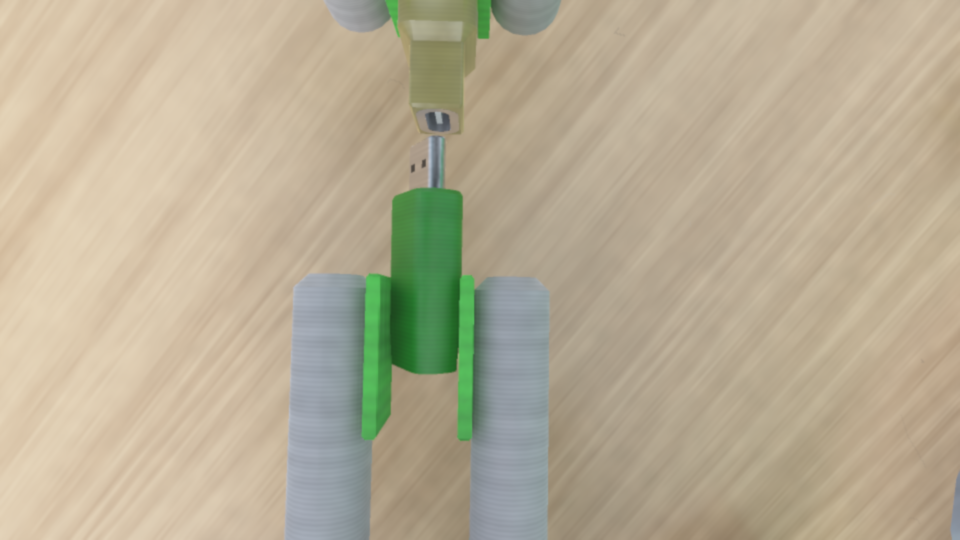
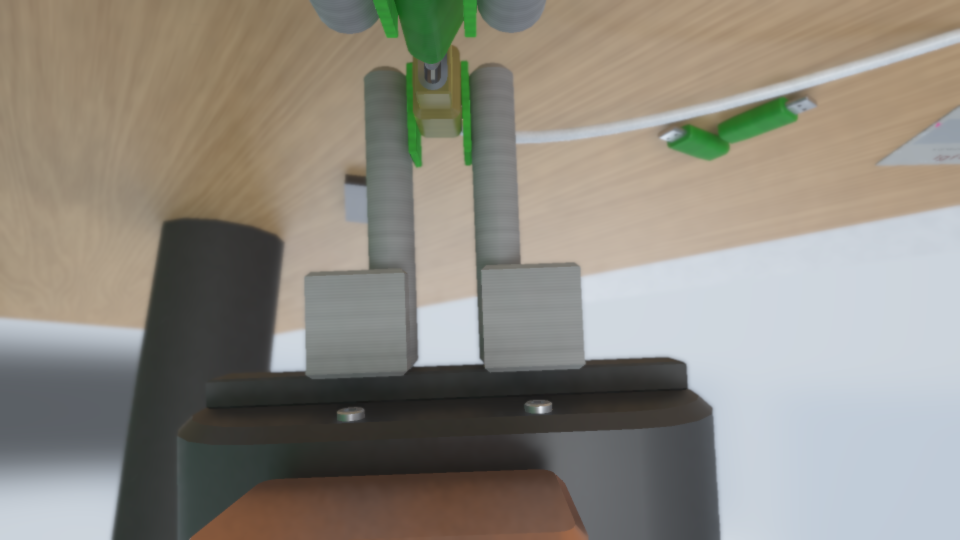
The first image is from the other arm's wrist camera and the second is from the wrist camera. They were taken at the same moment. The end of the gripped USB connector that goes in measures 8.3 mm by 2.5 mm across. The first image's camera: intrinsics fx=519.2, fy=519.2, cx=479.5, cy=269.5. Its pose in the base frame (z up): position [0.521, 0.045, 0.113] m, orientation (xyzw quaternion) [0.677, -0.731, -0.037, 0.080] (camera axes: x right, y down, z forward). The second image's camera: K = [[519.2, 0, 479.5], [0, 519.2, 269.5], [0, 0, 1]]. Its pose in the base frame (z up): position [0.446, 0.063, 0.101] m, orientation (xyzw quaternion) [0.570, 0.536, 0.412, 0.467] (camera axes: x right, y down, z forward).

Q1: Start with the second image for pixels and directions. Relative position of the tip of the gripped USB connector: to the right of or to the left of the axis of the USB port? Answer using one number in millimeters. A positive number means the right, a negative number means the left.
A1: +1.5
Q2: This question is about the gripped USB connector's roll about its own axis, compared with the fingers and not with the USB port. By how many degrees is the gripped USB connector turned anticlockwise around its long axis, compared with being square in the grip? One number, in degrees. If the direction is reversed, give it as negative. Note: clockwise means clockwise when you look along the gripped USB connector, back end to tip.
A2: -28
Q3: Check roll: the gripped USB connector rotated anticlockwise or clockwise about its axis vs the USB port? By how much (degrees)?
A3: Clockwise, 28 degrees
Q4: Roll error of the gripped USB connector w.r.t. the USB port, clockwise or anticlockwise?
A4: Clockwise
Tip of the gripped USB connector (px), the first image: x=427, y=142
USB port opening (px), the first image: x=438, y=122
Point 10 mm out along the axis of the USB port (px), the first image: x=437, y=197
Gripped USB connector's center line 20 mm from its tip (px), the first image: x=424, y=291
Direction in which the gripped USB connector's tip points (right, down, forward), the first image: [0.02, -1.00, 0.01]
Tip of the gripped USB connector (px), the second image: x=439, y=49
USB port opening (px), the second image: x=432, y=60
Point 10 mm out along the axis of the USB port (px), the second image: x=427, y=32
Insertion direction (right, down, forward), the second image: [-0.01, 0.05, 1.00]
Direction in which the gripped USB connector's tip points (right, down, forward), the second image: [-0.01, 0.05, 1.00]
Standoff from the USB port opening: 2.6 mm
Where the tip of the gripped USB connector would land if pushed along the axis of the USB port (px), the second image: x=440, y=56
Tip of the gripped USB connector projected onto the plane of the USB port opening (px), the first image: x=427, y=123
